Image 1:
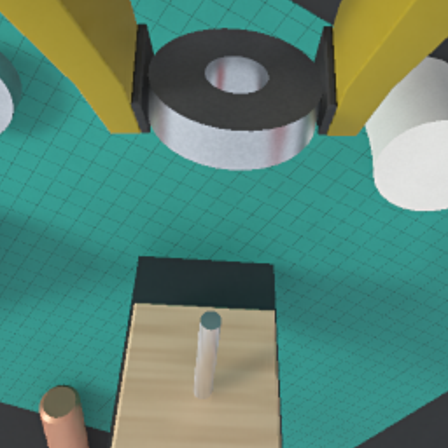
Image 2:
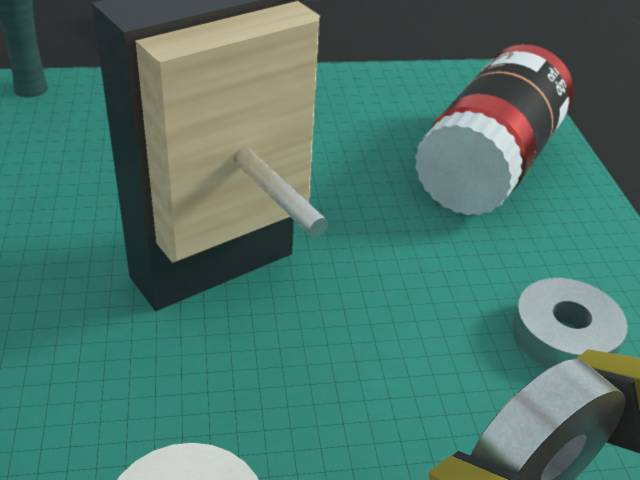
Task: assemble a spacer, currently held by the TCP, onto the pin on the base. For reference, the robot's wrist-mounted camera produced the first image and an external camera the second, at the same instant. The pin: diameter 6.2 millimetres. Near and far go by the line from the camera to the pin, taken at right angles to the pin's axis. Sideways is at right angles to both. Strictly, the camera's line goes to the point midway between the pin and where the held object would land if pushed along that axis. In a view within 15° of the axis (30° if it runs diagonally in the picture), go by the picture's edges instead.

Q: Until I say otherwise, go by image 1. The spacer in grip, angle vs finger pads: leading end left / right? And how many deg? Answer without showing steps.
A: Left, 5°

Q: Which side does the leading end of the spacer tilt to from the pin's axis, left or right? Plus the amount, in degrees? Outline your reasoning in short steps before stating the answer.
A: Leading end at (232, 112)
10 mm back along its center line: (236, 75)
If it were straight, that would be at (236, 75)
The difference has a component of 0.0 px left
At about 4.84 px/mm, that's 0.0 / 4.84 = 0.0 mm
Its tail end leans asin(0.0 / 10) = 0° that way
Answer: 0°

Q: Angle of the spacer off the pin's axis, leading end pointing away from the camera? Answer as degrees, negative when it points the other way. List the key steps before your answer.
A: Leading end at (232, 112)
10 mm back along its center line: (236, 75)
If it were straight, that would be at (236, 75)
The difference has a component of 0.1 px towards the camera
At about 2.77 px/mm, that's 0.1 / 2.77 = 0.0 mm
Its tail end leans asin(0.0 / 10) = 0° that way
Answer: 0

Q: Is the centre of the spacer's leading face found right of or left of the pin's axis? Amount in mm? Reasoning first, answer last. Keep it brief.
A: Leading end at (232, 112), pin at (211, 320)
Gap along the axis ≈ 76.8 mm
Pushed straight on, it lands at (208, 317)
Its miss has a component of 2.5 px left
Scale that way ≈ 3.45 px/mm
Offset = 2.5 / 3.45 = 0.7 mm
Answer: Left, 0.7 mm
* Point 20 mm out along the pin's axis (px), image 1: (216, 277)
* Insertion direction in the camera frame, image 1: [-0.10, 0.79, 0.60]
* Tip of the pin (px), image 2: (318, 227)
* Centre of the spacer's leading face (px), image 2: (527, 424)
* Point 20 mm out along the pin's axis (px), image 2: (363, 270)
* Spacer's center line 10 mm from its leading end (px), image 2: (563, 457)
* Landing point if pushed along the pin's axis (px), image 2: (320, 229)
